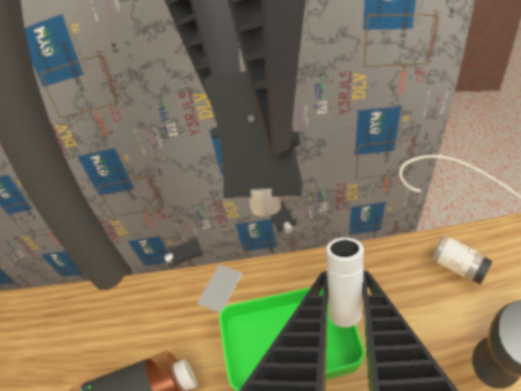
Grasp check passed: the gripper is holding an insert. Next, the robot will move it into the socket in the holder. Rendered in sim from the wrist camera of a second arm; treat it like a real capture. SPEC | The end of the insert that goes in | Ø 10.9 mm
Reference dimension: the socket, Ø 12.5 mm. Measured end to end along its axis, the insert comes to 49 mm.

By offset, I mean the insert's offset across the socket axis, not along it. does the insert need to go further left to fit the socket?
no

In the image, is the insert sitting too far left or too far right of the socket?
Left

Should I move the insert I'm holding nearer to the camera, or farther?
I should move it farther.
